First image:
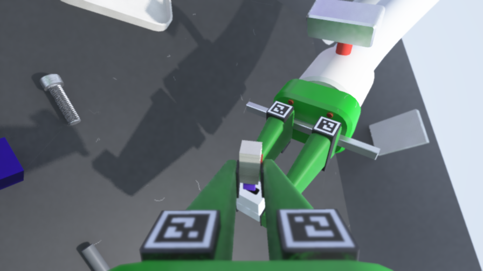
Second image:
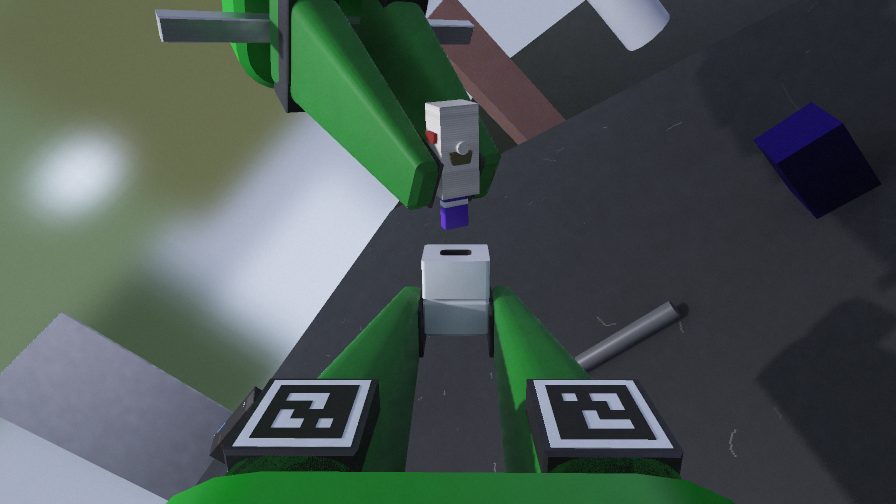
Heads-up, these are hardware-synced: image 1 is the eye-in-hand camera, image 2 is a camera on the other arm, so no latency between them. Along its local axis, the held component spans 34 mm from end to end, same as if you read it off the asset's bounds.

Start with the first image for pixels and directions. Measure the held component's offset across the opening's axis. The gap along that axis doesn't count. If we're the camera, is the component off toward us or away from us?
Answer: toward us
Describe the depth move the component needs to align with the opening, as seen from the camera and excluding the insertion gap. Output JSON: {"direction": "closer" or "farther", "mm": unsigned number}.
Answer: {"direction": "farther", "mm": 3.1}
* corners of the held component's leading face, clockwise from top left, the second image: (440, 226), (463, 221), (469, 225), (445, 230)
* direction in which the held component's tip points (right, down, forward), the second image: [0.03, 0.91, 0.42]
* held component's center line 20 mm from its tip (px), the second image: (452, 158)
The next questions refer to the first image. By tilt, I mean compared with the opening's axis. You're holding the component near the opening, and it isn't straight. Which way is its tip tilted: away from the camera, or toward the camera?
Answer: toward
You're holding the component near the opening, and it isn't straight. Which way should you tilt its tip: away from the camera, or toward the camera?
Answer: away
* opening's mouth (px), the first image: (252, 189)
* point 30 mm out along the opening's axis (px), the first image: (250, 159)
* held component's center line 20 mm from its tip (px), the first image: (250, 166)
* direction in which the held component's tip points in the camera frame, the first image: [-0.01, 0.75, 0.66]
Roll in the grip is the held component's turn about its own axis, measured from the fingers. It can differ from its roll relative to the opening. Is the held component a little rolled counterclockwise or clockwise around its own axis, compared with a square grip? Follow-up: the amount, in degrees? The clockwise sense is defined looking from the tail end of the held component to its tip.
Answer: 7 deg clockwise
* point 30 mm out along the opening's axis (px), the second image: (454, 146)
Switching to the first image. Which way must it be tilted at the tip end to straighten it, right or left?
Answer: right
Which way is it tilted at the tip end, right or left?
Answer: left
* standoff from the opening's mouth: 6.9 mm
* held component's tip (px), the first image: (249, 187)
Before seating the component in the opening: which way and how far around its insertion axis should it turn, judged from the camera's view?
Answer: clockwise 25°
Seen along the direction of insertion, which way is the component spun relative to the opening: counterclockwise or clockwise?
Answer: It's spun counterclockwise.
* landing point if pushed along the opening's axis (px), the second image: (455, 248)
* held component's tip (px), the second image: (454, 226)
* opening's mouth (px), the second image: (455, 252)
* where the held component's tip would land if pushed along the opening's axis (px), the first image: (249, 193)
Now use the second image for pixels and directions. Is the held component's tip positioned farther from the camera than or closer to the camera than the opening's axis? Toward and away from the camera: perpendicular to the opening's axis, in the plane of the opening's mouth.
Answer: farther
